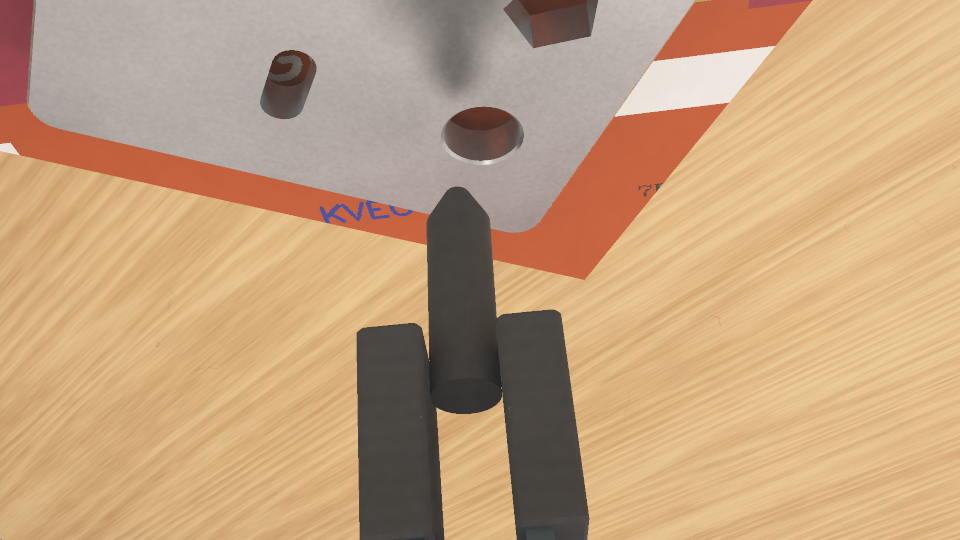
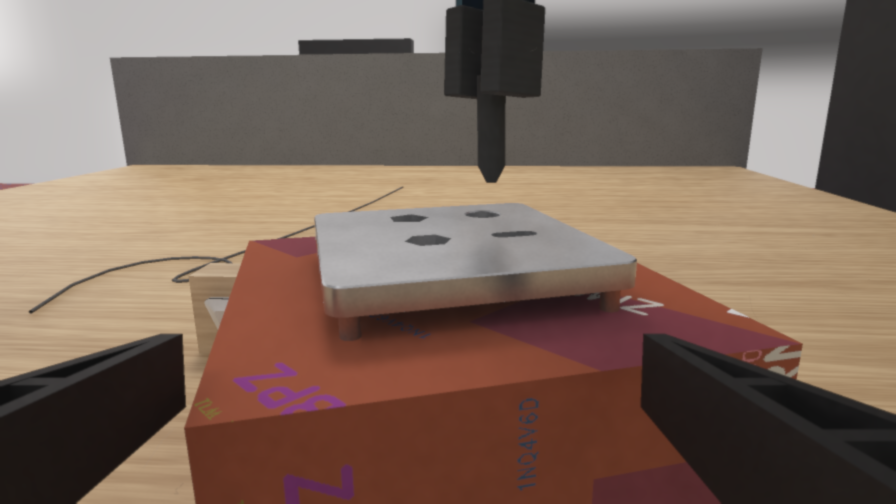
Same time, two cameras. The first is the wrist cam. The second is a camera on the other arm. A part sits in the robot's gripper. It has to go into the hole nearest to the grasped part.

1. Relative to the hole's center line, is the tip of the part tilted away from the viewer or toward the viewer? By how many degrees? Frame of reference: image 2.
0°
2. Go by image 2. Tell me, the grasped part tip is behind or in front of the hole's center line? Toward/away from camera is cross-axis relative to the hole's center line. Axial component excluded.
in front
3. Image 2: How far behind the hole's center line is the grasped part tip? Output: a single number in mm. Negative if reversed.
-3
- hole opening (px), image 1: (482, 136)
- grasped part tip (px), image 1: (457, 194)
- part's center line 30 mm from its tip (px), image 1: (464, 368)
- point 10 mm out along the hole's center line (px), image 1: (484, 185)
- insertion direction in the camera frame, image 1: [-0.03, -0.80, 0.59]
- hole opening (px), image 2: (482, 214)
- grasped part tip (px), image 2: (491, 182)
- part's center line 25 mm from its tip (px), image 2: (491, 104)
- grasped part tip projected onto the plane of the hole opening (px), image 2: (491, 215)
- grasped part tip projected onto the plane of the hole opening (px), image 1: (455, 138)
